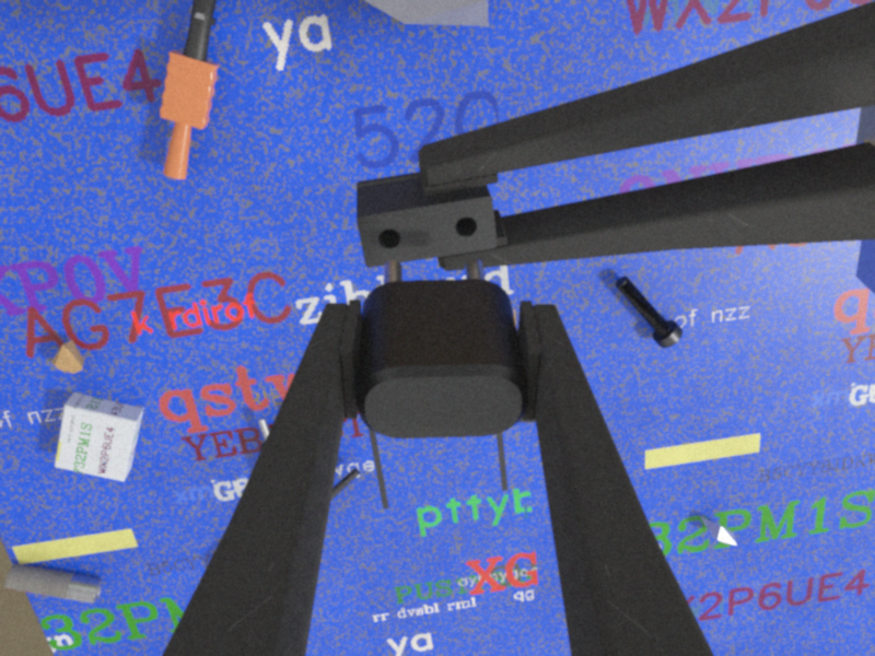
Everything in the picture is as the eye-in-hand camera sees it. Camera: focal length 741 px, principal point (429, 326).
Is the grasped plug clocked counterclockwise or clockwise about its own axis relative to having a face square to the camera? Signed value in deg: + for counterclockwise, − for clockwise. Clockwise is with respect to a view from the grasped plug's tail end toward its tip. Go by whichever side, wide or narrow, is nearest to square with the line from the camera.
-3
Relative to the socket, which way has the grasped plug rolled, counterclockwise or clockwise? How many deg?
Clockwise, 7°
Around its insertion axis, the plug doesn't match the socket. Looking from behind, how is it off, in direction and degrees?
Clockwise by 7°
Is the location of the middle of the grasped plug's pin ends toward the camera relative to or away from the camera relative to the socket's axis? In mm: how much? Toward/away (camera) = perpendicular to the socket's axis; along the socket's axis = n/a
Away, 3.3 mm
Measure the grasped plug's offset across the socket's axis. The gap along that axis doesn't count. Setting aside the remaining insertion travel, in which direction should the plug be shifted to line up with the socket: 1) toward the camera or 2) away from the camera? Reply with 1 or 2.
1
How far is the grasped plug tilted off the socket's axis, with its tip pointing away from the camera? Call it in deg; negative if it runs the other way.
-5
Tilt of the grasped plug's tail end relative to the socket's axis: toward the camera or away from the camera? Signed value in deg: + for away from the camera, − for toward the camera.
5
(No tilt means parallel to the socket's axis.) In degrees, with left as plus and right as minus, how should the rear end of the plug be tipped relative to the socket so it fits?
-4°
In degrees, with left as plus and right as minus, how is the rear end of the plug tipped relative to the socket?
+4°
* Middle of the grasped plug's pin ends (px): (433, 266)
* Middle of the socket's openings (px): (427, 233)
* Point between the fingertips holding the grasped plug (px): (440, 333)
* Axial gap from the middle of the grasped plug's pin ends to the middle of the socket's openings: 10.9 mm
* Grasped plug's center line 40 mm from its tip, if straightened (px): (452, 367)
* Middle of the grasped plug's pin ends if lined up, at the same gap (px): (431, 253)
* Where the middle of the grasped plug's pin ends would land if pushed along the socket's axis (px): (429, 244)
